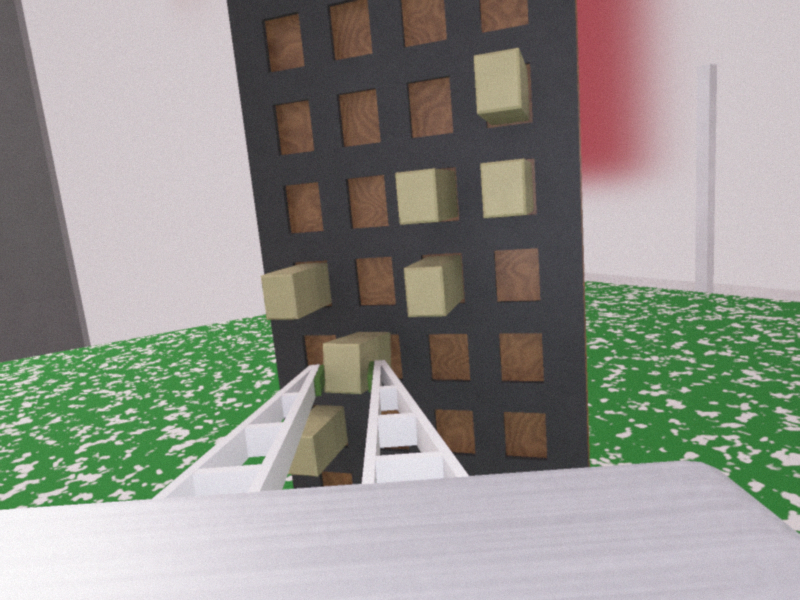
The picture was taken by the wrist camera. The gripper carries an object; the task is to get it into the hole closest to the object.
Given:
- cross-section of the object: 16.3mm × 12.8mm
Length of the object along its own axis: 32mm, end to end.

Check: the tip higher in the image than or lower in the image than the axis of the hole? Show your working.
Tip at (375, 353), hole at (382, 357)
Gap along the axis ≈ 7.5 mm
Pushed straight in, it lands at (382, 347)
Its miss has a component of 10.2 px toward the top of the picture
Scale that way ≈ 2.42 px/mm
Offset = 10.2 / 2.42 = 4.2 mm
Final answer: Higher

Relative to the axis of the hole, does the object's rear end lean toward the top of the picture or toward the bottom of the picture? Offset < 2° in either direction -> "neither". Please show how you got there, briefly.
Tip at (375, 353)
30 mm back along its center line: (343, 367)
If it were straight, that would be at (344, 379)
The difference has a component of 11.5 px toward the top of the picture
At about 2.89 px/mm, that's 11.5 / 2.89 = 4.0 mm
Its rear end leans asin(4.0 / 30) = 8° that way, so its tip points toward the bottom of the picture
Final answer: Up
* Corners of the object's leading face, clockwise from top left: (361, 333), (389, 333), (390, 372), (362, 371)
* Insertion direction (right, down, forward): [0.30, -0.20, 0.93]
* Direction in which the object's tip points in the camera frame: [0.31, -0.07, 0.95]
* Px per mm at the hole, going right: 2.4
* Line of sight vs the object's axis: 23°
